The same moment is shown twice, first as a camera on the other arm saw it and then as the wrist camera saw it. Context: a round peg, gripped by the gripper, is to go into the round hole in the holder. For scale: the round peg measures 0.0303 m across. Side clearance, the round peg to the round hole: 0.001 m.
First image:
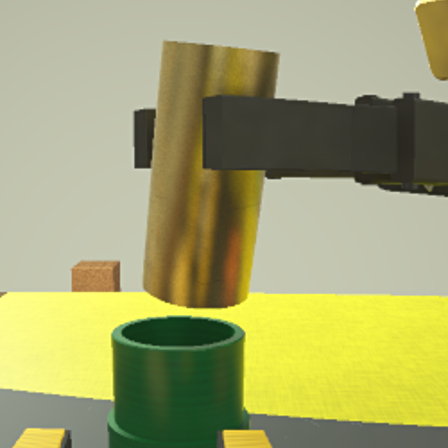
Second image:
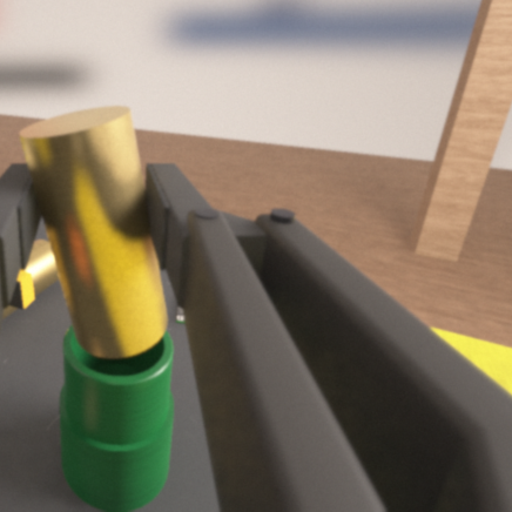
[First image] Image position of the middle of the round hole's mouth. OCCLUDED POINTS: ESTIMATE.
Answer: [178, 330]
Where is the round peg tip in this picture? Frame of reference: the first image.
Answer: [195, 287]
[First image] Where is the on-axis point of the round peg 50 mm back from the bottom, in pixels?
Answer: [214, 110]
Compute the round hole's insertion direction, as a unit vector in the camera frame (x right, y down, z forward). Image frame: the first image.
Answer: [0.00, 0.97, 0.25]
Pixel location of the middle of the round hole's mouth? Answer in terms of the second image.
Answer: [117, 341]
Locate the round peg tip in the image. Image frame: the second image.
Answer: [120, 323]
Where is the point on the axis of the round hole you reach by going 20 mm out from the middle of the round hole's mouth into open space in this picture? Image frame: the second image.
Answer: [118, 291]
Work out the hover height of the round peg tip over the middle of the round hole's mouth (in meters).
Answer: 0.012 m
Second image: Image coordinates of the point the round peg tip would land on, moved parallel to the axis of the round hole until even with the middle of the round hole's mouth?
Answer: [119, 352]
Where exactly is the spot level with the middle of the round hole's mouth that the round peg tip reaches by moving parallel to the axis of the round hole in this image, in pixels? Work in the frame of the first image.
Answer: [195, 328]
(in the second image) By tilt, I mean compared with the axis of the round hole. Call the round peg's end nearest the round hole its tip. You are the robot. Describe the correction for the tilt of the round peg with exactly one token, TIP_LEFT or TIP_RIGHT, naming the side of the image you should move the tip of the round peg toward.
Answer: TIP_LEFT
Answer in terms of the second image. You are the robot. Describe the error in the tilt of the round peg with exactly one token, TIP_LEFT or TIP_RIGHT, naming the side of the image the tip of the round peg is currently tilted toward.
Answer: TIP_RIGHT
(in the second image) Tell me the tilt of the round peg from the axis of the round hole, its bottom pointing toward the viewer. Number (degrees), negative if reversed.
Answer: -1
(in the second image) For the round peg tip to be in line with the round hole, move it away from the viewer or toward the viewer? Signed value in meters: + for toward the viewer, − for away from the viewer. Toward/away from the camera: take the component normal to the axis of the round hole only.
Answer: -0.006
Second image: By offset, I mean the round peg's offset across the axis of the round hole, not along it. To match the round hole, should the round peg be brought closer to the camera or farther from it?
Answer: Farther
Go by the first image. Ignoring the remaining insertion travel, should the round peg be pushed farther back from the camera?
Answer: No.
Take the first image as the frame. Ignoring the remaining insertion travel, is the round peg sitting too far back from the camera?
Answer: Yes.
